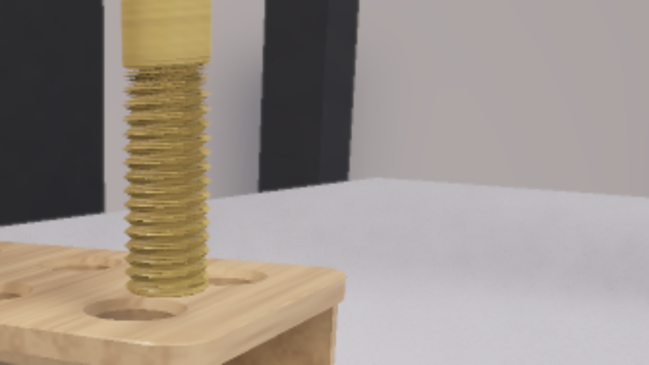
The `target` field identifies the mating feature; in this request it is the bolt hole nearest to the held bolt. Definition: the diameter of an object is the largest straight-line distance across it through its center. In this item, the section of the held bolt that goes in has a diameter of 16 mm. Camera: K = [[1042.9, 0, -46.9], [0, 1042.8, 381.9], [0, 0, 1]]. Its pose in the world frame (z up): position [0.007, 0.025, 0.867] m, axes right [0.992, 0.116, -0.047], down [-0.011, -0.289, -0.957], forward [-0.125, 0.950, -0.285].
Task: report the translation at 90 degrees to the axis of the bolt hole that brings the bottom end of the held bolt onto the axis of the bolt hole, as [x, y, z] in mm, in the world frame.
[-5.6, 8.8, 0.0]
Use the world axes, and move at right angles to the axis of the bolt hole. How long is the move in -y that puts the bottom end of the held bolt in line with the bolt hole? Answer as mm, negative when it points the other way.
-9
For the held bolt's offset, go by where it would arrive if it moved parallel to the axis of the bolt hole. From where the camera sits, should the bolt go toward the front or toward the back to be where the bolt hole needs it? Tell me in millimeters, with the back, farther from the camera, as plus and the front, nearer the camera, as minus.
+8 mm
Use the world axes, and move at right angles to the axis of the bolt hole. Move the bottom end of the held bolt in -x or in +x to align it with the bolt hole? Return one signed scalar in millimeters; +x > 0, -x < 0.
-6
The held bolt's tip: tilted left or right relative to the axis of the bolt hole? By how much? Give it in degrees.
right, 1°
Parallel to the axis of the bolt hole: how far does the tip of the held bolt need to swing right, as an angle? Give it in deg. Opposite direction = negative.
-1
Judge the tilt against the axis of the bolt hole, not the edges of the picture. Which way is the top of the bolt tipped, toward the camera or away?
toward
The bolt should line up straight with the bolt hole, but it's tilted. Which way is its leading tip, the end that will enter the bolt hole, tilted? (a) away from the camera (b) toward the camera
a
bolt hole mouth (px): (134,308)
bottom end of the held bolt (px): (167,288)
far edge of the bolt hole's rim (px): (135,299)
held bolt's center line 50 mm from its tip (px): (165,9)
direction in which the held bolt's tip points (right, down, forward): [0.07, 0.94, 0.32]
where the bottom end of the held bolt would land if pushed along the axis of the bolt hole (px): (166,318)
